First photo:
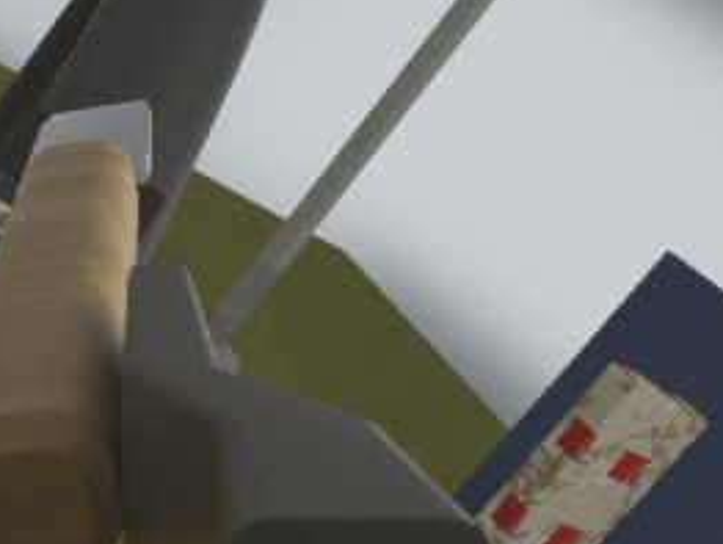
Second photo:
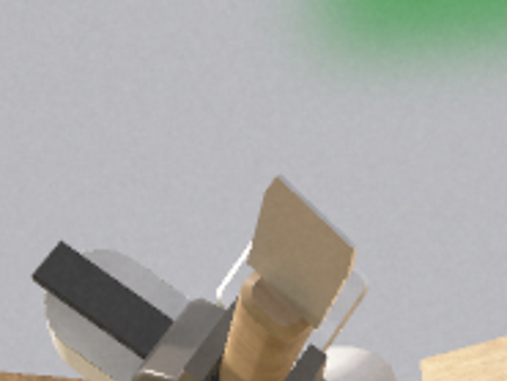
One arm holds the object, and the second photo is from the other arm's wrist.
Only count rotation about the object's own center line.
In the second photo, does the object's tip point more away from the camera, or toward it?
toward
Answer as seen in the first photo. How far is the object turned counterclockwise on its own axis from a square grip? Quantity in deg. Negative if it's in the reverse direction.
9
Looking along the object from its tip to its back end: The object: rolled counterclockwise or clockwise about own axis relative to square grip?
clockwise
